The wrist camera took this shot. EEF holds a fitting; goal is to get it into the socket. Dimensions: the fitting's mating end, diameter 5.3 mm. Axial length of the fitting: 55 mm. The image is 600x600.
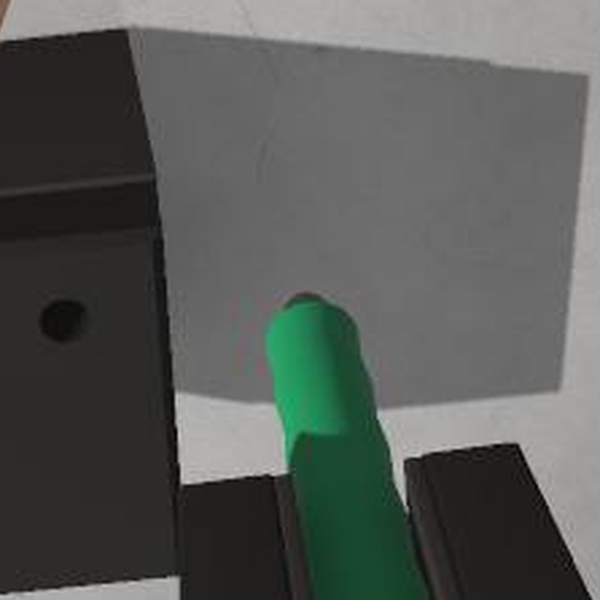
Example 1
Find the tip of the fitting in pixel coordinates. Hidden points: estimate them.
(304, 306)
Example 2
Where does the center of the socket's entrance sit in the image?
(65, 321)
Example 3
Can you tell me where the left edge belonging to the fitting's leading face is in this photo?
(287, 309)
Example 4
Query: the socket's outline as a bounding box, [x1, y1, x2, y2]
[39, 299, 90, 343]
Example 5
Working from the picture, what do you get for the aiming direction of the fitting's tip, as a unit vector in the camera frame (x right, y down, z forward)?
[0.02, -0.52, 0.85]
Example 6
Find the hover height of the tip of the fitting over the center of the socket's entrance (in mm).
3.0 mm
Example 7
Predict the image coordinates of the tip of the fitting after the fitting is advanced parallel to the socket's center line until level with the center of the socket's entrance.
(300, 292)
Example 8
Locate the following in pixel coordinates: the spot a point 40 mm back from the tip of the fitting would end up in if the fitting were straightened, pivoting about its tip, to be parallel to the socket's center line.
(382, 541)
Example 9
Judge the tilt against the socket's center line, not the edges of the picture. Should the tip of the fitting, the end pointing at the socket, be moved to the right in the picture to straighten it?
No
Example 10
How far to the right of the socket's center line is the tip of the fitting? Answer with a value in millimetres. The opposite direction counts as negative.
27.2
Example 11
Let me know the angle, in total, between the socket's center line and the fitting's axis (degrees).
4°
